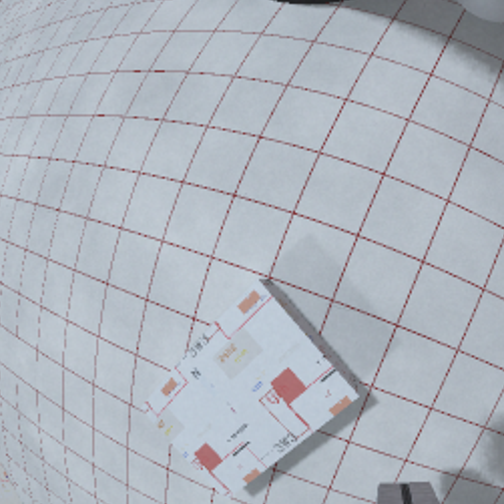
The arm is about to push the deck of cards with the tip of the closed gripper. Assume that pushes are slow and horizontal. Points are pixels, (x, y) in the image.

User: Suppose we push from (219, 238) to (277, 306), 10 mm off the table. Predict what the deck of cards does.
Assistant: It slides, and turns clockwise by about 20° (seen from above).
